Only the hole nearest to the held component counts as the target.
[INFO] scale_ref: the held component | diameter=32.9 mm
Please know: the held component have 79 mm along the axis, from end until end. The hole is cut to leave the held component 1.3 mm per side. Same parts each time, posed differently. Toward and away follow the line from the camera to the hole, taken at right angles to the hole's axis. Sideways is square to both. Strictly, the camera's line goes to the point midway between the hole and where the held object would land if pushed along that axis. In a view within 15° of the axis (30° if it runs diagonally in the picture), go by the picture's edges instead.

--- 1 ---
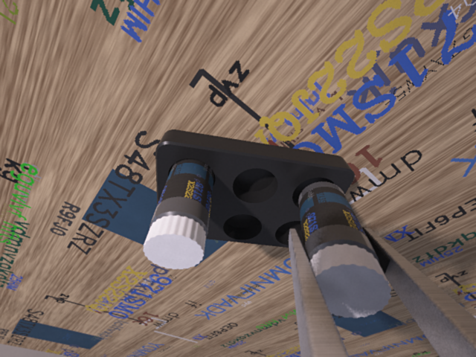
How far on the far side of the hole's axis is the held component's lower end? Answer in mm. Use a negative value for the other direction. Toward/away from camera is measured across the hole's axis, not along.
-4.8
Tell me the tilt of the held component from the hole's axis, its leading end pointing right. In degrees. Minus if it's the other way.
+4.3
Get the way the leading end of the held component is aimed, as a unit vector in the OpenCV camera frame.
[0.20, -0.38, 0.90]

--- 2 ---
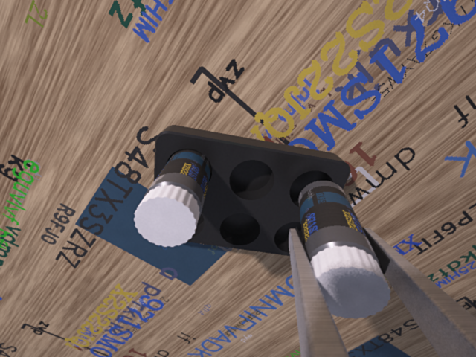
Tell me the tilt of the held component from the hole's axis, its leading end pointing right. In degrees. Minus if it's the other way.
+9.1
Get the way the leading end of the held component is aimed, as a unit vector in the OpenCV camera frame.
[0.20, -0.40, 0.89]

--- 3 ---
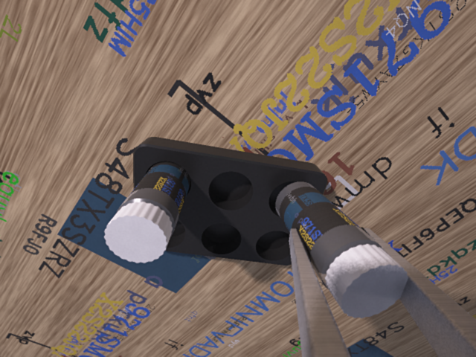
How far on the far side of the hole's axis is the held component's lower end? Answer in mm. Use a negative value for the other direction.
-7.0
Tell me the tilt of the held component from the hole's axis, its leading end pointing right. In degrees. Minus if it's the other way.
-9.0
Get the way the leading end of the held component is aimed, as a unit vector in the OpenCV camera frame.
[-0.17, -0.38, 0.91]
